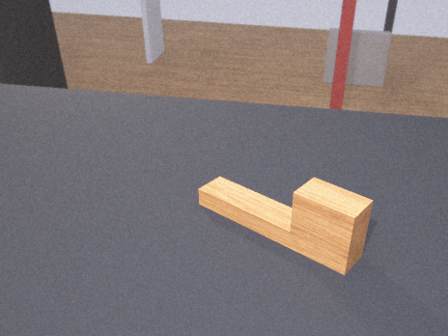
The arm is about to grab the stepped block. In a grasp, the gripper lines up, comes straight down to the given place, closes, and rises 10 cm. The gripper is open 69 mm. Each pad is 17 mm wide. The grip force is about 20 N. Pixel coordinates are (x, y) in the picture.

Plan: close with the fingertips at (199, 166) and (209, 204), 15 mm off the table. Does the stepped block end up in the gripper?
No.
